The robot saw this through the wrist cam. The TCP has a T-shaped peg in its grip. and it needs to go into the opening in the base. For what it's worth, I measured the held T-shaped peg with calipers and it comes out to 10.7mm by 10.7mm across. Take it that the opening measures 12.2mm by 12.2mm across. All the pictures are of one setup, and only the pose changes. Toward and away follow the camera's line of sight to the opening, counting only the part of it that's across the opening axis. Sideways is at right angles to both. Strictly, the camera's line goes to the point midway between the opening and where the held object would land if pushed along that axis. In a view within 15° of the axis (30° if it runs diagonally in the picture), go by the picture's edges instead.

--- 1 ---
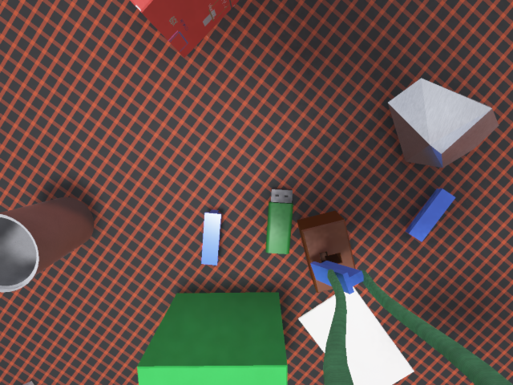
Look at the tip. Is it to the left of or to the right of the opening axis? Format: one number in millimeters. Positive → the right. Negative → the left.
-8.0

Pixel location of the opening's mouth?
(331, 260)

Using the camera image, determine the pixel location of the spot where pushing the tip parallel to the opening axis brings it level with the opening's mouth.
(318, 264)

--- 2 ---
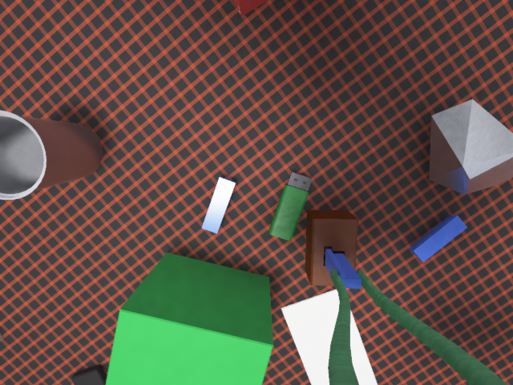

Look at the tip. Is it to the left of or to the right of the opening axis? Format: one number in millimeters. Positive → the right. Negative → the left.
0.0

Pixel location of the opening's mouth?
(334, 256)

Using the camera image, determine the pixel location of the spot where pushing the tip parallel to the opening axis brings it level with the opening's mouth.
(334, 257)

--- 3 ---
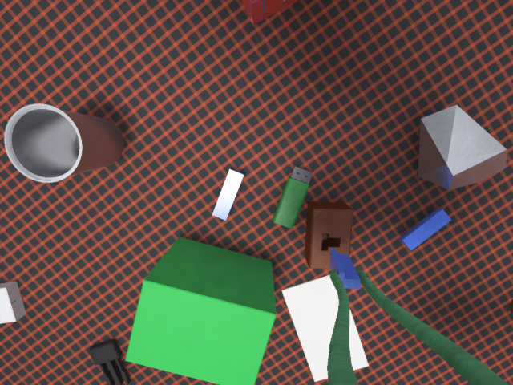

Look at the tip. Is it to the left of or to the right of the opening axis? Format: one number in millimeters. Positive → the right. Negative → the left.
-0.2

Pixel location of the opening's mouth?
(331, 242)

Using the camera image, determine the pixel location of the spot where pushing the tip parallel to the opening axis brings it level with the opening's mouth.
(330, 244)

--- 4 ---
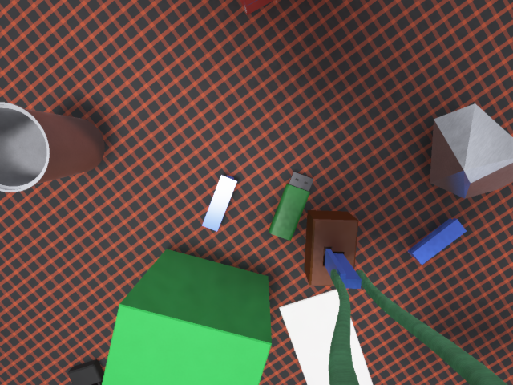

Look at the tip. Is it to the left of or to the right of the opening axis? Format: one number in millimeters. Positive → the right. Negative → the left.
0.0

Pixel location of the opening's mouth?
(333, 256)

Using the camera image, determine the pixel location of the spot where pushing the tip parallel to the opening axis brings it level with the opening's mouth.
(333, 256)

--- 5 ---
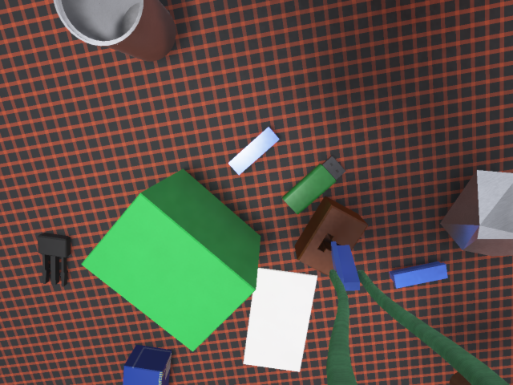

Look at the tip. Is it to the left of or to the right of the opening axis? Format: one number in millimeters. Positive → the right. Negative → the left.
4.3

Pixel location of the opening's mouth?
(330, 245)

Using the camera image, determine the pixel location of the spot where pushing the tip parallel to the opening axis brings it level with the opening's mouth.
(336, 241)

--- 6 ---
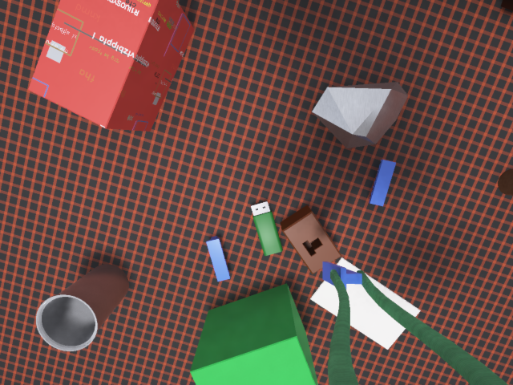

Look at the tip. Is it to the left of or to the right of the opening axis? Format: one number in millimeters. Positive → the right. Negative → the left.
2.8

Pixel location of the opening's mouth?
(313, 245)

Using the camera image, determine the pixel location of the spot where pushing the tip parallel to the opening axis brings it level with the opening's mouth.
(316, 243)

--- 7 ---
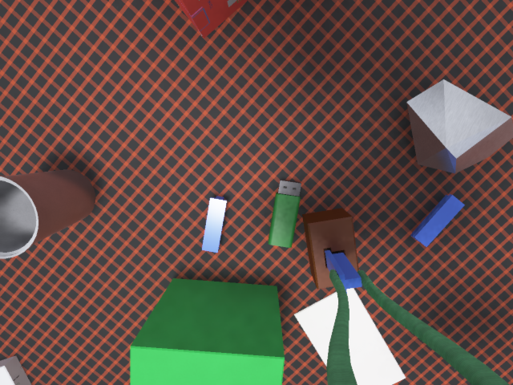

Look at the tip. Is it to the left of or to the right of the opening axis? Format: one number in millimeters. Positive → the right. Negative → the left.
-0.2

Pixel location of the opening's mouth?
(335, 256)

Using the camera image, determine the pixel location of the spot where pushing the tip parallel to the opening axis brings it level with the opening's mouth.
(334, 257)
